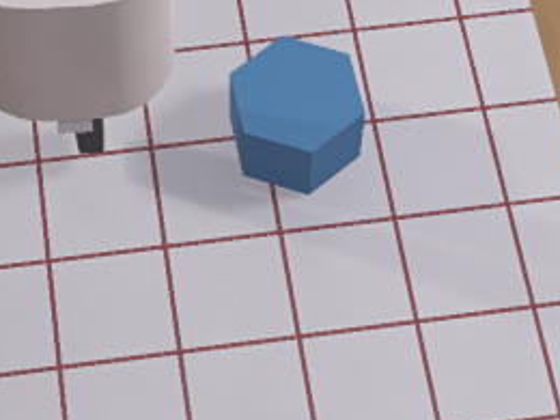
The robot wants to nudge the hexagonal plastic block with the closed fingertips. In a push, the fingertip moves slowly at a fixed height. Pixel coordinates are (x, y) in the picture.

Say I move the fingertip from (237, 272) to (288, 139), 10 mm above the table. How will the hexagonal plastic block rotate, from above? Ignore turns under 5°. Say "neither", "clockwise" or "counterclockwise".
neither
